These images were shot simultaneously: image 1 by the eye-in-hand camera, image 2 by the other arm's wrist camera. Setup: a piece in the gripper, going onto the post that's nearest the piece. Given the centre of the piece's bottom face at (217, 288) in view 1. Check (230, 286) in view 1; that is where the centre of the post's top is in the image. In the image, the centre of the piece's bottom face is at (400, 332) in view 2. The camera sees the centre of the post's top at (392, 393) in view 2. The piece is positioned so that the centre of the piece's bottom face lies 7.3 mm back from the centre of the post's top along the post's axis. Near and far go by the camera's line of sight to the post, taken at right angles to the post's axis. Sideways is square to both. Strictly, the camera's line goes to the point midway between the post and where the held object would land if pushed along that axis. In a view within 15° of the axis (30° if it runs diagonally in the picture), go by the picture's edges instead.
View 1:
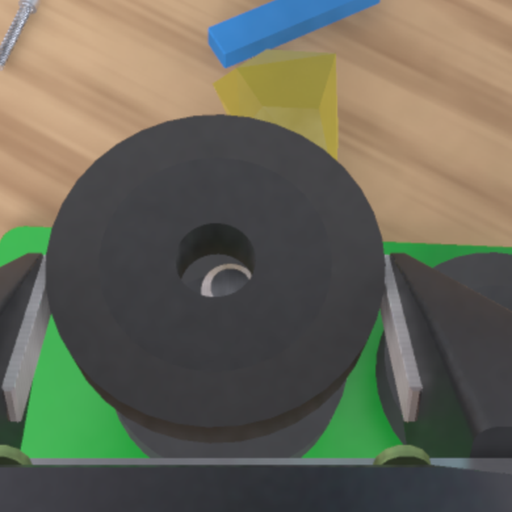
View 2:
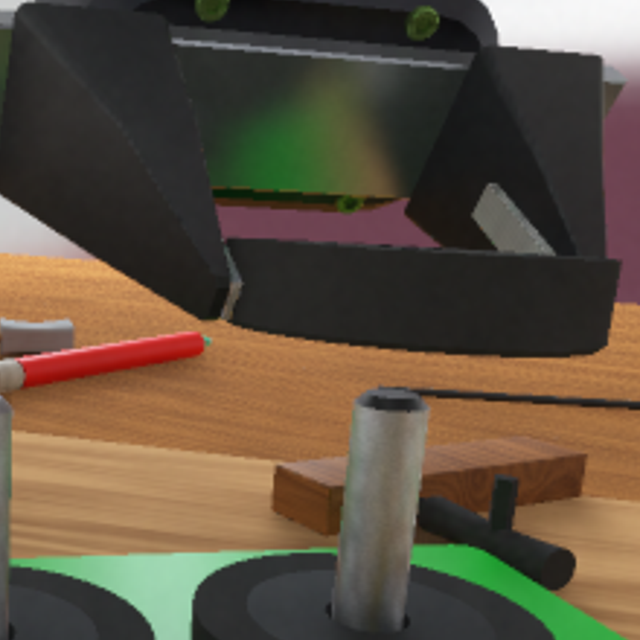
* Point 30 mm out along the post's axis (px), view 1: (237, 190)
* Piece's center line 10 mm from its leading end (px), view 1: (215, 260)
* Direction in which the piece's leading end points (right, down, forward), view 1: [0.00, 0.38, 0.93]
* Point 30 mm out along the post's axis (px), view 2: (421, 144)
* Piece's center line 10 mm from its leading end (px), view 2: (411, 252)
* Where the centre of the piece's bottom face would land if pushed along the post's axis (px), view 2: (394, 387)
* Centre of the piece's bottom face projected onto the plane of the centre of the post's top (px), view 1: (216, 307)
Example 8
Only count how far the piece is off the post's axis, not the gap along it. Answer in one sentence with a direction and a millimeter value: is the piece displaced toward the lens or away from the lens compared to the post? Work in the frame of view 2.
It is displaced 4 mm away from the lens.
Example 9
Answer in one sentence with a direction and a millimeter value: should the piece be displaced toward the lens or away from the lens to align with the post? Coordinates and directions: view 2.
It should be displaced 4 mm toward the lens.
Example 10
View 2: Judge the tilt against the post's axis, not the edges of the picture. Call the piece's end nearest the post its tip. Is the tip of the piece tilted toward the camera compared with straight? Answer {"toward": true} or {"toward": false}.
{"toward": true}
